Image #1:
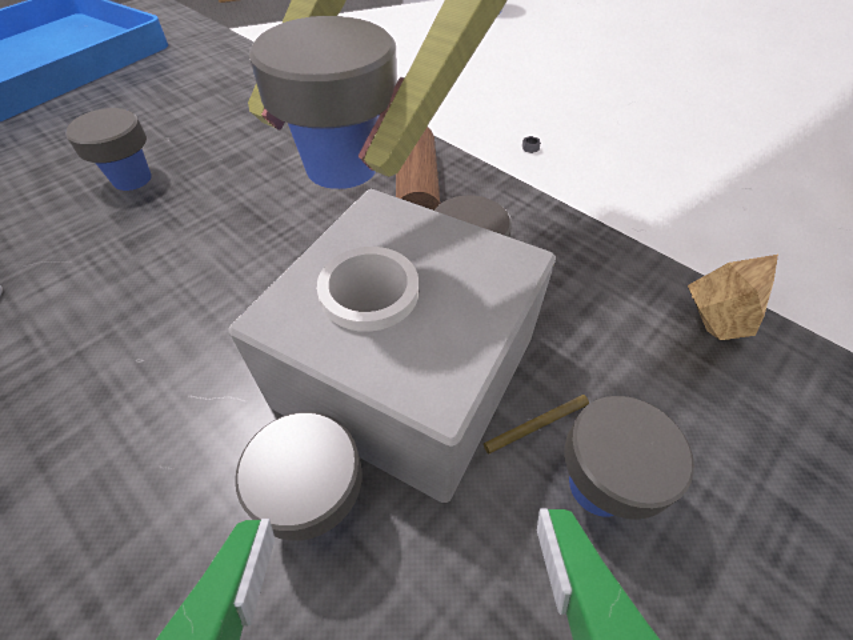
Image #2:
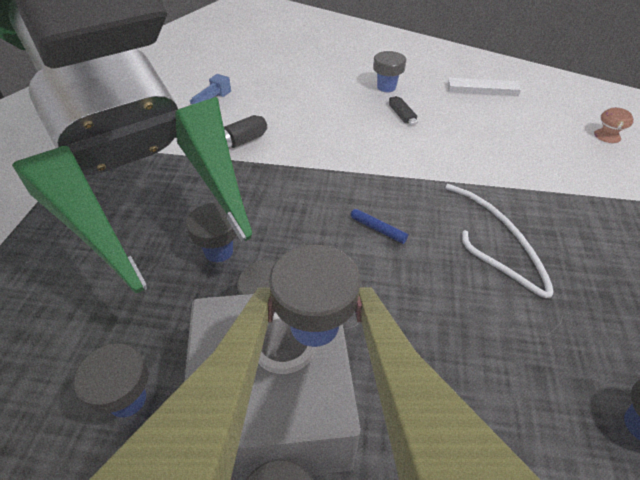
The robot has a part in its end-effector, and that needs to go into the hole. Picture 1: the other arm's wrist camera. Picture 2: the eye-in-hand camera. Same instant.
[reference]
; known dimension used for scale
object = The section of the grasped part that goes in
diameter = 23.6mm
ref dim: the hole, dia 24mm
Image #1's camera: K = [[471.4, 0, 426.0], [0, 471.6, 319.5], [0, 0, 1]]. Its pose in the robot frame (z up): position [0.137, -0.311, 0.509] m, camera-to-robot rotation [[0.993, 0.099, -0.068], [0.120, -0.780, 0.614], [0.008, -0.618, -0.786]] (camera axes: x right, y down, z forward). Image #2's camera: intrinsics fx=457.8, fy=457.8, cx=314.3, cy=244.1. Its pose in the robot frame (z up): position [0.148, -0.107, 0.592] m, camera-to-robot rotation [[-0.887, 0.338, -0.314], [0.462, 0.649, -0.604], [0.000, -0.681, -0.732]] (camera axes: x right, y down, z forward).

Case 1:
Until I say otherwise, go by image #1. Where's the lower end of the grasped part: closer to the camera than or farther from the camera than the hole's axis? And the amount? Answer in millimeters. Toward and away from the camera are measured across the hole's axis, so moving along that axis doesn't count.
18 mm farther

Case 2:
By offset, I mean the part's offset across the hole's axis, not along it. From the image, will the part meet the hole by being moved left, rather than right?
No

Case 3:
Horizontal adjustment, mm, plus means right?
3 mm
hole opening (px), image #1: (368, 281)
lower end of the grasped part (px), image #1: (342, 167)
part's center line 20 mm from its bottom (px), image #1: (331, 96)
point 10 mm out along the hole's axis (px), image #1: (364, 257)
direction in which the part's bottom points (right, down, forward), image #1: [-0.01, 0.62, 0.79]
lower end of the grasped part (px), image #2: (314, 325)
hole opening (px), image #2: (283, 339)
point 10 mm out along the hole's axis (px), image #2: (282, 327)
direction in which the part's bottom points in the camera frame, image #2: [0.00, 0.68, 0.73]
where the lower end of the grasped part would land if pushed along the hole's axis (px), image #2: (314, 359)
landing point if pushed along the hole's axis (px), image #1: (353, 242)
